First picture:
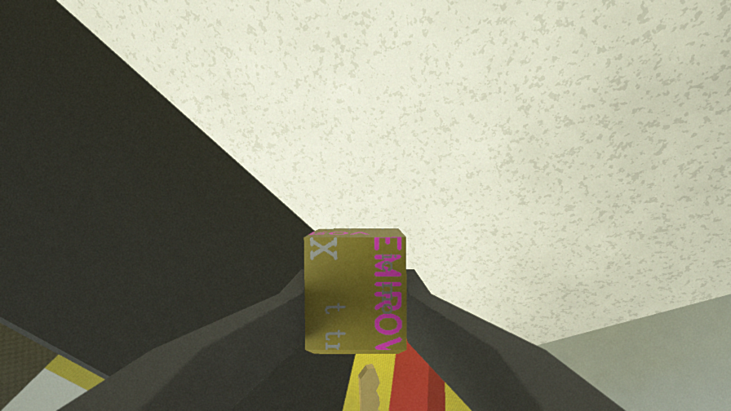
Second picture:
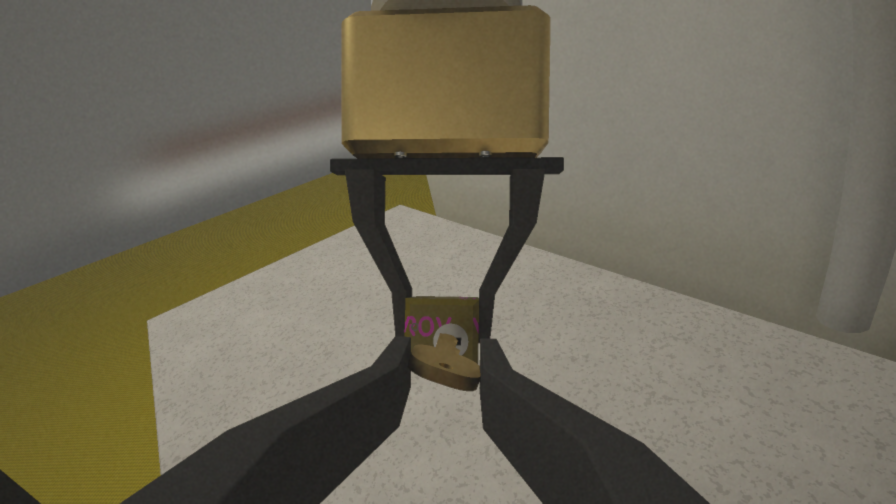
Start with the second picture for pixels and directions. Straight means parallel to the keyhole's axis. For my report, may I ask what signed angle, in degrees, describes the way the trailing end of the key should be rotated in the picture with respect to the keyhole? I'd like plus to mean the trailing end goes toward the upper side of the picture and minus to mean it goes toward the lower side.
+4°

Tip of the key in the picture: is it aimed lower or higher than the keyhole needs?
higher

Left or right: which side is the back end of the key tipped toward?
Right

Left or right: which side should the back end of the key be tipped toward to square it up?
Left

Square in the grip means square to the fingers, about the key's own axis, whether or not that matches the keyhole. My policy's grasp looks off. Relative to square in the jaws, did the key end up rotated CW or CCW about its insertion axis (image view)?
CW

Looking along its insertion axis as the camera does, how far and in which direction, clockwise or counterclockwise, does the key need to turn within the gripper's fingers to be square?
It needs to turn 17° counterclockwise in the fingers.

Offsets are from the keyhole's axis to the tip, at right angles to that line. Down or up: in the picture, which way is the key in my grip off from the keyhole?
up

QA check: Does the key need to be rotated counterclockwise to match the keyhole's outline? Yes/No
Yes
